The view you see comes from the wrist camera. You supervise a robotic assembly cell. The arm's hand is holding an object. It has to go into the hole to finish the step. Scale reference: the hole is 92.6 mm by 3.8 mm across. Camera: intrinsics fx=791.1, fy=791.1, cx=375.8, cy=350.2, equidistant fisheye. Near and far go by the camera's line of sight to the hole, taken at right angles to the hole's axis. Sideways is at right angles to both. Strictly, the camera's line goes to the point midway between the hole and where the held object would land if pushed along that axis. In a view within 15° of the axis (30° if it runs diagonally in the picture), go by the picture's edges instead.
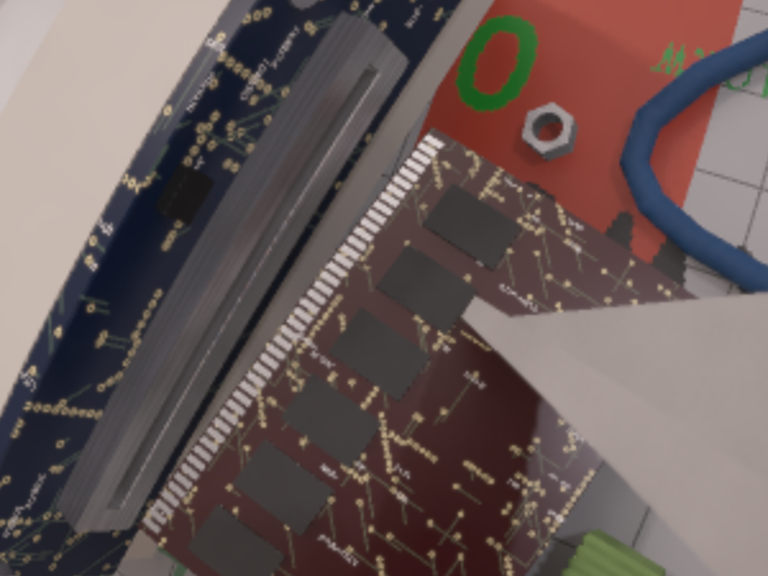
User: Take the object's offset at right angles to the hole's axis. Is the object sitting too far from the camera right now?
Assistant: Yes
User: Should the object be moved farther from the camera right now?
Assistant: No
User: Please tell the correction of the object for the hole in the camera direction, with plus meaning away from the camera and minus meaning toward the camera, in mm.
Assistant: -7.4 mm
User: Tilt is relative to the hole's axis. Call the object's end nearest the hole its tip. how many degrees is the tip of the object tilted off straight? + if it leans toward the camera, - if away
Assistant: +15°
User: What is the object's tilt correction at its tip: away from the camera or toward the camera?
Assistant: The tip needs 15° away from the camera.
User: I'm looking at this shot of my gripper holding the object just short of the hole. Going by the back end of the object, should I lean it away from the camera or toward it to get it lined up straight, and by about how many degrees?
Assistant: Toward the camera, 15°
